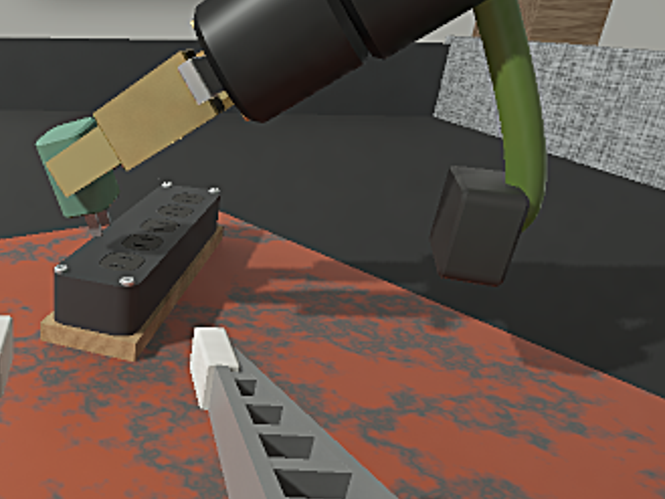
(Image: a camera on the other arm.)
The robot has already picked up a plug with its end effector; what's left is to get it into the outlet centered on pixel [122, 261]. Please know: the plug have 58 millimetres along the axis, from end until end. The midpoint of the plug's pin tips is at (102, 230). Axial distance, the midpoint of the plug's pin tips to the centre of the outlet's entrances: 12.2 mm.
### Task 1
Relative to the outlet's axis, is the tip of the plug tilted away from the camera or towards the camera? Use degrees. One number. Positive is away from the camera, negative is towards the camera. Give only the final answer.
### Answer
4
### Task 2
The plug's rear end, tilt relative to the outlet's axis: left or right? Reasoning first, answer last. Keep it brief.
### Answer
Tip at (102, 230)
50 mm back along its center line: (69, 143)
If it were straight, that would be at (104, 136)
The difference has a component of 34.7 px left
At about 1.98 px/mm, that's 34.7 / 1.98 = 17.5 mm
Its rear end leans asin(17.5 / 50) = 20° that way, so its tip points right
Final answer: Left
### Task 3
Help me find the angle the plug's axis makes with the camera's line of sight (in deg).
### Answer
69
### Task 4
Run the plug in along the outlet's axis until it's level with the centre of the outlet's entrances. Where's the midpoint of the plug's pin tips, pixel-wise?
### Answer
(101, 251)
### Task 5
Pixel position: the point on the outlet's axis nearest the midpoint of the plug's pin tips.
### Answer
(123, 239)
